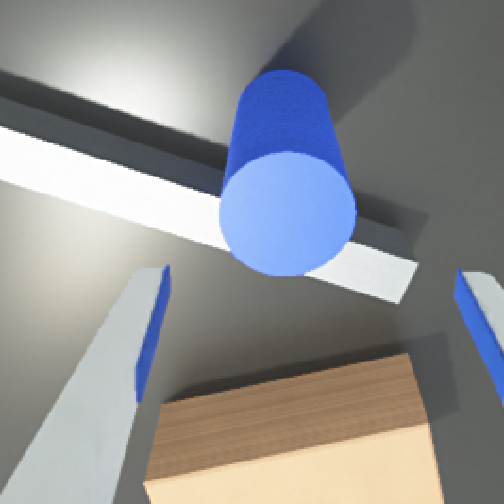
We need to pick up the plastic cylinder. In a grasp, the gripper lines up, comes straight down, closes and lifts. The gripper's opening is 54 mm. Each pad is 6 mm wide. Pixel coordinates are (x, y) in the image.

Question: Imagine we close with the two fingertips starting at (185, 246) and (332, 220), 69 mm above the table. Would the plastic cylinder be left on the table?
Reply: Yes
